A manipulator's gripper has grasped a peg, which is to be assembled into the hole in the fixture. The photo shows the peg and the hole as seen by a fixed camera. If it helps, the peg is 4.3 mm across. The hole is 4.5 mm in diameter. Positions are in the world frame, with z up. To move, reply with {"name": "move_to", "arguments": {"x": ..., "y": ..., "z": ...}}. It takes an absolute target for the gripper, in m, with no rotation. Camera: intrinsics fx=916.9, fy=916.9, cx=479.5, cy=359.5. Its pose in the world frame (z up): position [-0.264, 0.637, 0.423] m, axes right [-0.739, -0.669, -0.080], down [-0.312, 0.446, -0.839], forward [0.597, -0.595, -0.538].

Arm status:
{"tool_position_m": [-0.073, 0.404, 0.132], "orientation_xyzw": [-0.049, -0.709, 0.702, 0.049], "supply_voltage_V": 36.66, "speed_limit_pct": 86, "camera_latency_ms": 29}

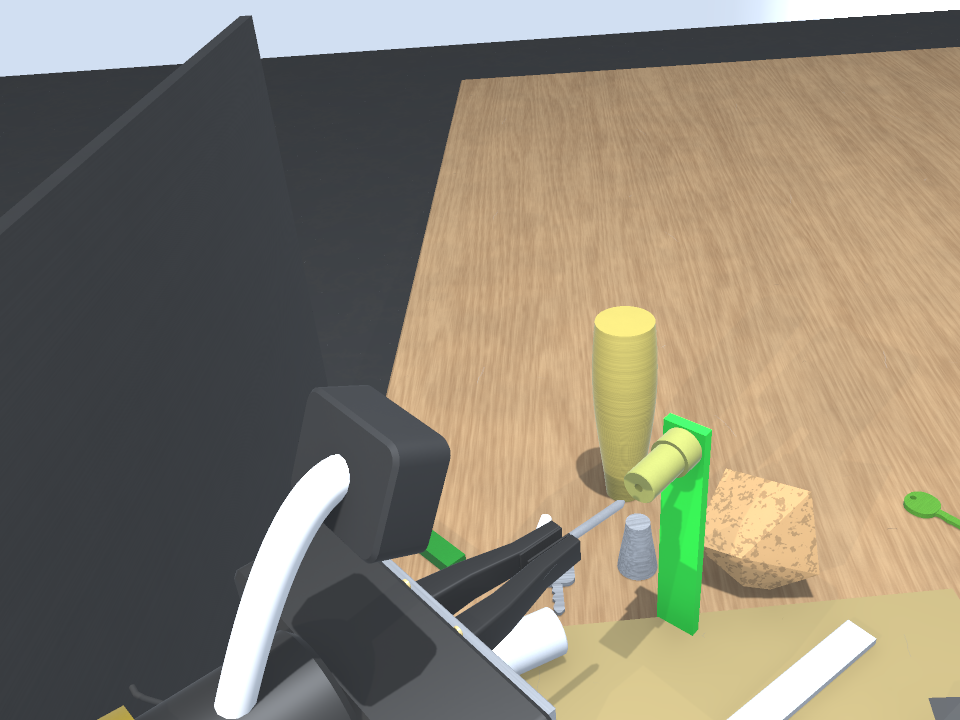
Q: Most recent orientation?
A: [-0.049, -0.709, 0.702, 0.049]
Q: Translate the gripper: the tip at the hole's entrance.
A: {"name": "move_to", "arguments": {"x": -0.073, "y": 0.392, "z": 0.132}}
